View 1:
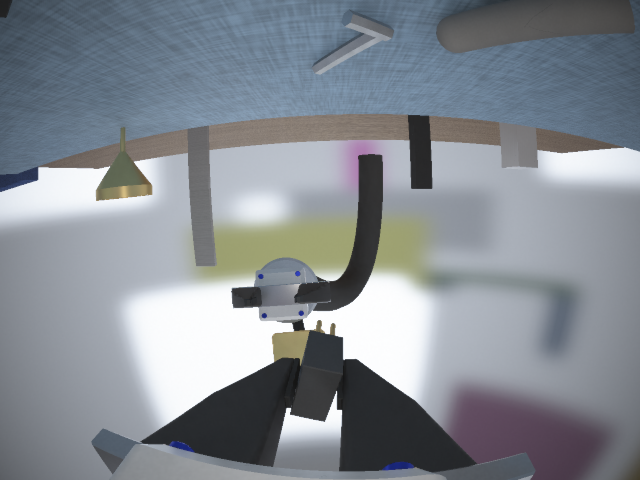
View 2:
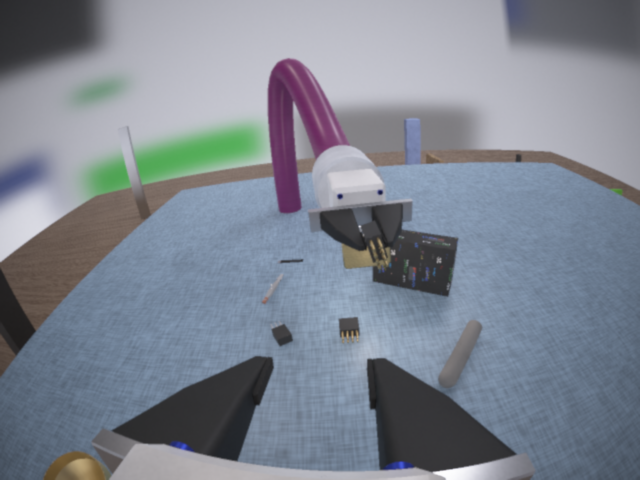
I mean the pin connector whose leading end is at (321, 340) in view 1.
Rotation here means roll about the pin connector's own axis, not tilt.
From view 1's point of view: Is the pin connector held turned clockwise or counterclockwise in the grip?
clockwise

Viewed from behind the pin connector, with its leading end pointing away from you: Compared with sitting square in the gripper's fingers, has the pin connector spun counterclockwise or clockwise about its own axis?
clockwise

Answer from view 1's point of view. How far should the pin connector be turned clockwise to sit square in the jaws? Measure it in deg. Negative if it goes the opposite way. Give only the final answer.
-15
